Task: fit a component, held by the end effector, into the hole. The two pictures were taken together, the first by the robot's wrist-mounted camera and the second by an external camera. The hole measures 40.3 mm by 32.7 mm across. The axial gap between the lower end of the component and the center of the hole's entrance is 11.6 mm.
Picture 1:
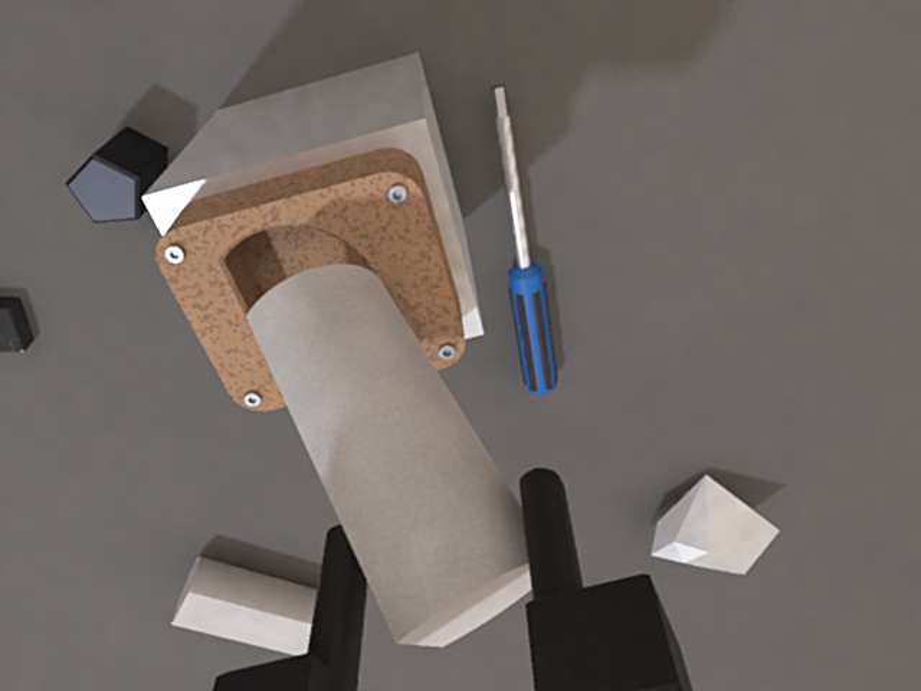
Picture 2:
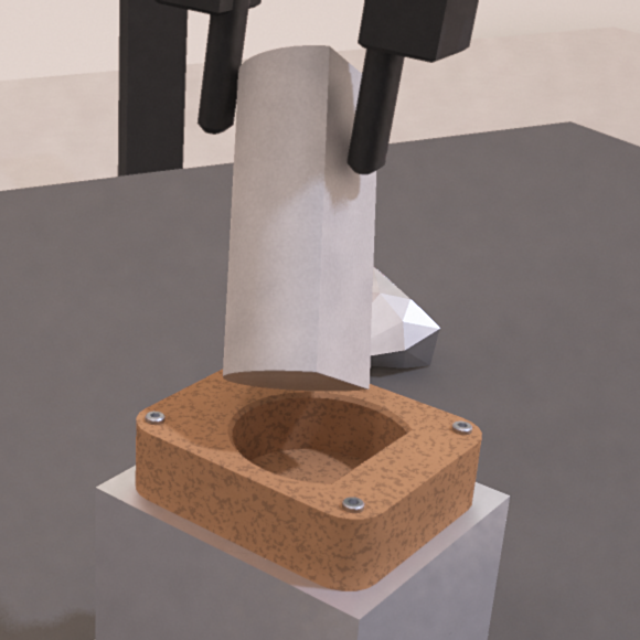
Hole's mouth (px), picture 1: (297, 303)
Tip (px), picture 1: (315, 320)
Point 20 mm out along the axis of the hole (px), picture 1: (285, 349)
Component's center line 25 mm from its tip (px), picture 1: (360, 406)
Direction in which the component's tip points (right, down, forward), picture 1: [-0.47, -0.73, 0.49]
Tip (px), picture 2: (301, 381)
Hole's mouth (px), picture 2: (322, 435)
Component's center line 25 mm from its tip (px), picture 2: (306, 271)
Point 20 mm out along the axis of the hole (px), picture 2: (329, 354)
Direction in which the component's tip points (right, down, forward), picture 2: [-0.06, 0.99, -0.16]
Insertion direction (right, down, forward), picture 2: [-0.01, 0.91, 0.42]
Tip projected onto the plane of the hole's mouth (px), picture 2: (298, 427)
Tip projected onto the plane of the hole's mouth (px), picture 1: (320, 295)
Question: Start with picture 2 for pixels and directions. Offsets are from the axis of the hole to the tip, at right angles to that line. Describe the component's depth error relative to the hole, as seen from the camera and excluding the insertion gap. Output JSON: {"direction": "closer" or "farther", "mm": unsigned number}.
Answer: {"direction": "farther", "mm": 2.8}
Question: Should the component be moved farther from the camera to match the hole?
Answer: No
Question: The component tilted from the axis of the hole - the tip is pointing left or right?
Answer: Right
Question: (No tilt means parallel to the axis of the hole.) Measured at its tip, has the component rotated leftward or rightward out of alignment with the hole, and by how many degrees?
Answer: Rightward, 2.3°
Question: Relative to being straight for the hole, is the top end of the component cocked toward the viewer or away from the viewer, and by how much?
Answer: Away from the viewer, 33.6°
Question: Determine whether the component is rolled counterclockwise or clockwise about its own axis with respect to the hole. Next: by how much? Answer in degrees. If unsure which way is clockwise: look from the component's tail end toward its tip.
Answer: 8.4 degrees counterclockwise
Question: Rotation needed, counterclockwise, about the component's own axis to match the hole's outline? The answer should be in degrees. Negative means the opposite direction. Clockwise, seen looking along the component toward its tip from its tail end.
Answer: -8.4
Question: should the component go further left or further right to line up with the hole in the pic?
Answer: further right
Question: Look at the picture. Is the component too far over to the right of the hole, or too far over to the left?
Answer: left
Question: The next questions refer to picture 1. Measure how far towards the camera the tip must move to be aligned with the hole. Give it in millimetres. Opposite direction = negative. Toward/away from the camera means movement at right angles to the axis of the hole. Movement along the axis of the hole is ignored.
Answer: -3.7
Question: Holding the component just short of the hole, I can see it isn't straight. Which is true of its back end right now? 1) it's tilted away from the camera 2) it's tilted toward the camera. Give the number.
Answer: 1
